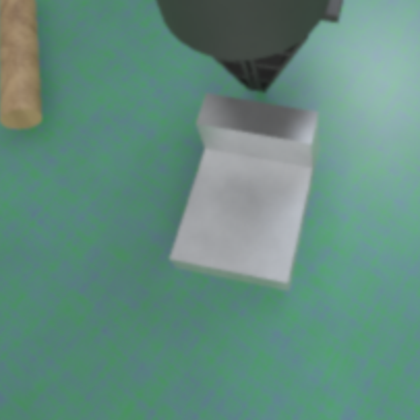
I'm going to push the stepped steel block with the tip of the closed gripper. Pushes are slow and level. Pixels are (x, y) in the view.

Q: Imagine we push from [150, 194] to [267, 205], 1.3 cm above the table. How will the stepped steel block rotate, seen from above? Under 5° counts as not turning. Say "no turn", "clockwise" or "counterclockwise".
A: counterclockwise
